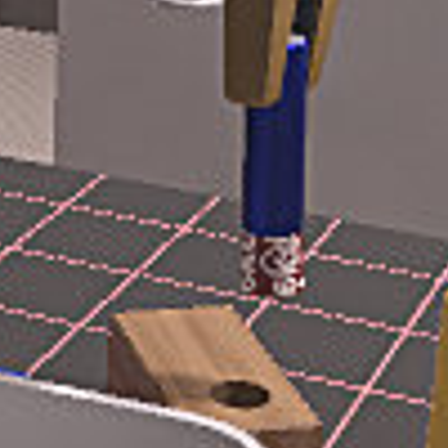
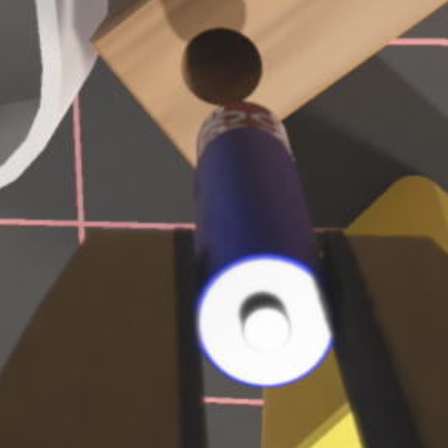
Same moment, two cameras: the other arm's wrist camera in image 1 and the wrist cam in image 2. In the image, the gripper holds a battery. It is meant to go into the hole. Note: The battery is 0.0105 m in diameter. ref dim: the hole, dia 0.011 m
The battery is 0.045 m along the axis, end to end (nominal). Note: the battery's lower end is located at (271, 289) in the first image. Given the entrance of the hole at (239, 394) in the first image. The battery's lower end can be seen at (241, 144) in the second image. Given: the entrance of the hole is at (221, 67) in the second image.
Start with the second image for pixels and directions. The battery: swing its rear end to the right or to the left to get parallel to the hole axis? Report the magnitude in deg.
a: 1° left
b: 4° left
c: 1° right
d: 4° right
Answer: b

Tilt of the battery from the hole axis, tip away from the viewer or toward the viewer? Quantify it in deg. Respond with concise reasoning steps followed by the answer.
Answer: Tip at (241, 144)
30 mm back along its center line: (255, 246)
If it were straight, that would be at (227, 273)
The difference has a component of 29.9 px toward the viewer
At about 10.51 px/mm, that's 29.9 / 10.51 = 2.8 mm
Its rear end leans asin(2.8 / 30) = 5° that way, so its tip points away from the viewer
Final answer: 5° away

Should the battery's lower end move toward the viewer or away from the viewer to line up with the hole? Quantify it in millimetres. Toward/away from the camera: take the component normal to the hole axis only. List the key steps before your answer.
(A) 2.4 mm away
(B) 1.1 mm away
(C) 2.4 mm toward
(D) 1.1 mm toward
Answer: The second image: tip at (241, 144), hole at (221, 67)
The first image: tip at (271, 289), hole at (239, 394)
Let g be the gap along the axis, d the offset away from the second image's camera, and s the offset to the right in the second image
s ≈ 3.9 mm
In the second image it looks 8.2 mm out along the axis: 0.31 g + 0.95 d - 0.04 s = 8.2
In the first image it looks 18.5 mm out along the axis: 0.89 g - 0.2 d + 0.4 s = 18.5
Solving: g = 19.6 mm, d = 2.4 mm
Final answer: C
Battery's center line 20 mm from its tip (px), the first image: (273, 177)
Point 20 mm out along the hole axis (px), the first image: (247, 290)
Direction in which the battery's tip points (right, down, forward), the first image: [0.01, 0.97, 0.25]
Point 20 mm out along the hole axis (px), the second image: (210, 119)
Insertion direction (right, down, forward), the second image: [0.11, -0.21, 0.97]
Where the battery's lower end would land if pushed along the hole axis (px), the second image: (247, 89)
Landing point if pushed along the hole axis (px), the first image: (263, 390)

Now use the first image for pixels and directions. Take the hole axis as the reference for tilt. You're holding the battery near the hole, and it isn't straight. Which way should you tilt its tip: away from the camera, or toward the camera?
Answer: away
